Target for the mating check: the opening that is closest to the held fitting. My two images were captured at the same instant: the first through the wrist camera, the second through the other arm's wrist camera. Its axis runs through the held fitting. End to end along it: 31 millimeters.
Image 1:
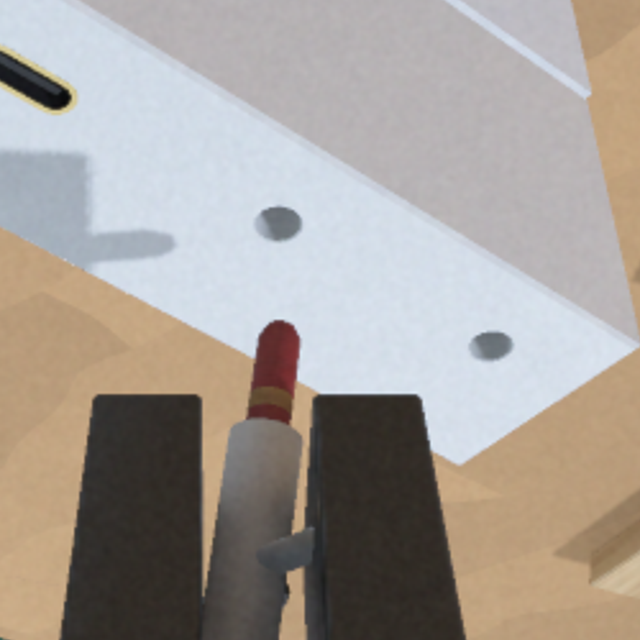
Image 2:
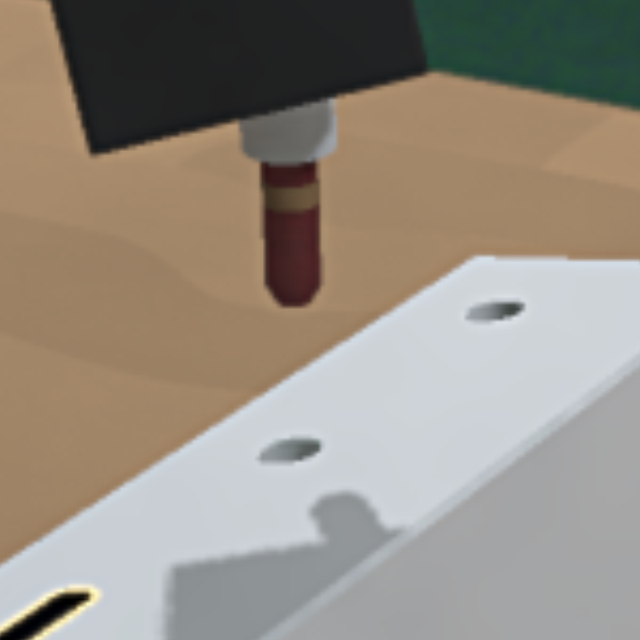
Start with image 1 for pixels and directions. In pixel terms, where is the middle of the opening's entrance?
(277, 224)
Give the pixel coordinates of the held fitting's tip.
(281, 328)
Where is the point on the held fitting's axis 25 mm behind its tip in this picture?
(244, 592)
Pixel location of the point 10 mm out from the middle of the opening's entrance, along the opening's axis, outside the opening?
(280, 308)
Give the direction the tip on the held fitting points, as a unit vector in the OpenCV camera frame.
[0.13, -0.84, 0.53]
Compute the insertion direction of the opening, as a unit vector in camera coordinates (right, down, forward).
[0.00, -0.76, 0.65]
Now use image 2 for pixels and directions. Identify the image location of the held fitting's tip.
(294, 299)
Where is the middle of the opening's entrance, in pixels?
(289, 450)
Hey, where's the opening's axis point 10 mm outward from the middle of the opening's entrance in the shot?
(262, 311)
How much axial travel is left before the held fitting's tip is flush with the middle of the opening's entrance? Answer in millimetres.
10.4 mm
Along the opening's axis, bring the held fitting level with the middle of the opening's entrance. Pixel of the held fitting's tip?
(321, 444)
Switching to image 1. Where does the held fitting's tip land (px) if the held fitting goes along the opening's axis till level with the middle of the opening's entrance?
(277, 242)
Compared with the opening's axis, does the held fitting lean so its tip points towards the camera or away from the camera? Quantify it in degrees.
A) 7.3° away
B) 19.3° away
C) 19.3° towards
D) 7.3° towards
D
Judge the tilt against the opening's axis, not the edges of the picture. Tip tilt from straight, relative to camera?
7.3° toward the camera.
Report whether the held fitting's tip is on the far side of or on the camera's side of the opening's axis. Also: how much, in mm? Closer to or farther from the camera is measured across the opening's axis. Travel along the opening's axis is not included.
far side, 2.2 mm
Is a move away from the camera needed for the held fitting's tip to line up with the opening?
no
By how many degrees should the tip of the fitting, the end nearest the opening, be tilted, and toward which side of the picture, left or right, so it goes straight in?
8.3° to the left
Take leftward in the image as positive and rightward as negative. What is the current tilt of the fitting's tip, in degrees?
-8.3°
